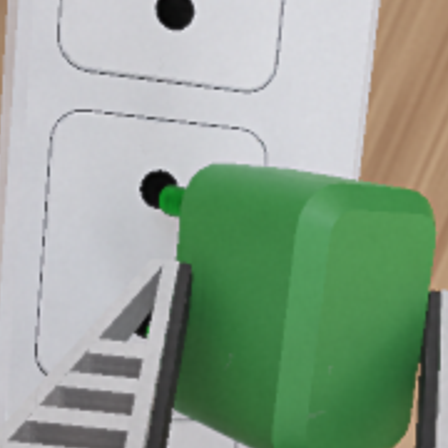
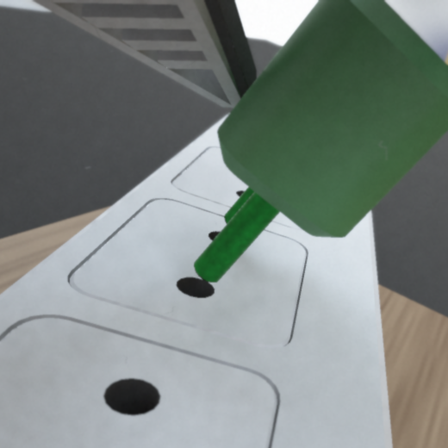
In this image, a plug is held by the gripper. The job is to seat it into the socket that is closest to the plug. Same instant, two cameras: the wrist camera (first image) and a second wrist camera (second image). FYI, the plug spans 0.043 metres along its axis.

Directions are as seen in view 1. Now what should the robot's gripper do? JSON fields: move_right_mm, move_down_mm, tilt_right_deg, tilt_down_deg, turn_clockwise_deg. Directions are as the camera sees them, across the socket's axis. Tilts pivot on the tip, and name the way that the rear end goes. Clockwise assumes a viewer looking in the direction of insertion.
{"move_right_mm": -0.8, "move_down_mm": -1.2, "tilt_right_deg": -21, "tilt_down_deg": -4, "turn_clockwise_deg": 0}

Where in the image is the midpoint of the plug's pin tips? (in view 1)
(163, 266)

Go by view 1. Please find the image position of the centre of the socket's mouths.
(153, 255)

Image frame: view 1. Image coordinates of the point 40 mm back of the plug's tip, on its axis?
(352, 327)

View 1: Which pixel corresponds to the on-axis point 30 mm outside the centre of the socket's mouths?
(199, 288)

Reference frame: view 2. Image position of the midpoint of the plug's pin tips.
(220, 246)

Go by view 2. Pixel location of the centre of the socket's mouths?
(211, 260)

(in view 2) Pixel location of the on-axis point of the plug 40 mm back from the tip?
(391, 49)

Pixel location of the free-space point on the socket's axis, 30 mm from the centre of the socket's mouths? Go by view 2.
(261, 82)

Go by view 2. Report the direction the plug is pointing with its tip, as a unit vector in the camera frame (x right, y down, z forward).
[-0.67, 0.67, 0.32]

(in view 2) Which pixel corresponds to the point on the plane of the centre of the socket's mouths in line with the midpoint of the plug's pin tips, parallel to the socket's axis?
(215, 265)

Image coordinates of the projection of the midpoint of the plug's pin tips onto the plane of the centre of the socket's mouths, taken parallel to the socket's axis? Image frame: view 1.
(159, 263)
